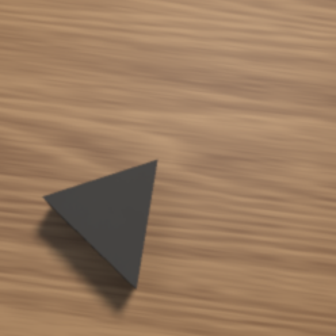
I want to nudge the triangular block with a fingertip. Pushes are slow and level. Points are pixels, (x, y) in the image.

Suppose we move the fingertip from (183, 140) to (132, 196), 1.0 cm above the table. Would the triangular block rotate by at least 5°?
No.
